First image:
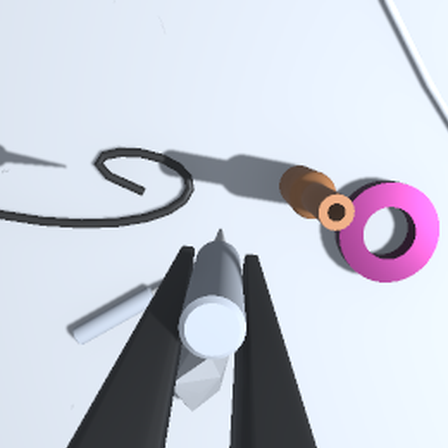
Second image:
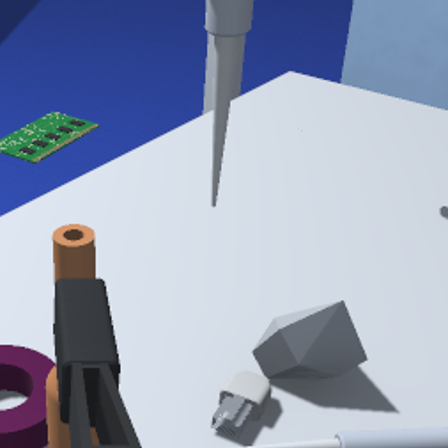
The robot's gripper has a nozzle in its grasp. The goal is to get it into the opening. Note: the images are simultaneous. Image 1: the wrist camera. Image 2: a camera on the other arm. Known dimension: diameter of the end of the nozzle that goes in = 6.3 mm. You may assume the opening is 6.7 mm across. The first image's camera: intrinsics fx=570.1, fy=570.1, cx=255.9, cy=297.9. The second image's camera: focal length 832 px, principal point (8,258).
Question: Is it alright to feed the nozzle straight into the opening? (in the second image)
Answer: Not yet. Move the nozzle 41 mm left and 12 mm away from the camera. Then push it straight in.
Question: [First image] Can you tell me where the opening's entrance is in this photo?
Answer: (336,212)
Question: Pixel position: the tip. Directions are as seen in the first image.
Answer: (220,230)
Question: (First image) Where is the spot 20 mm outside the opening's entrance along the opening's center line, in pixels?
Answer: (347,220)
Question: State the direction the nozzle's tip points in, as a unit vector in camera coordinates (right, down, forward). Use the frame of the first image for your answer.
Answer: [-0.05, -0.27, 0.96]
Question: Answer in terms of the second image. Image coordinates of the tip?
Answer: (213,205)
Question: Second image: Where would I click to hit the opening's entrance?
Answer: (73,234)
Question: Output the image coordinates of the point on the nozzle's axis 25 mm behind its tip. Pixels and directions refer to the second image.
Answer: (220,123)
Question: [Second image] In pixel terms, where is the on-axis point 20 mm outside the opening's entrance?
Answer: (72,177)
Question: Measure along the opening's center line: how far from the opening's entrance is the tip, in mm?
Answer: 18 mm
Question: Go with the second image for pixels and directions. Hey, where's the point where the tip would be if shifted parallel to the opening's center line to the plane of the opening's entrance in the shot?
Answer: (209,258)
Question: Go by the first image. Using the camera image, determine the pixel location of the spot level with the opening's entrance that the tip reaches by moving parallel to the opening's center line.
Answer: (221,222)
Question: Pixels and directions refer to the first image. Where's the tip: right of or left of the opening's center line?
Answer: left
